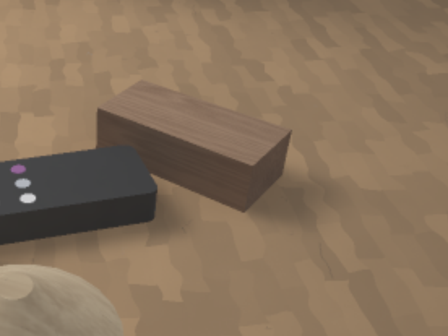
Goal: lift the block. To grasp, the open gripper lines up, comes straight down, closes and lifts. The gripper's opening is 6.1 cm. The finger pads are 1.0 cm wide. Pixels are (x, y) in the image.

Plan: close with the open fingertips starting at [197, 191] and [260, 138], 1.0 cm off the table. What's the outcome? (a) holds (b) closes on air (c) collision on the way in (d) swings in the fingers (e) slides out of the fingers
a
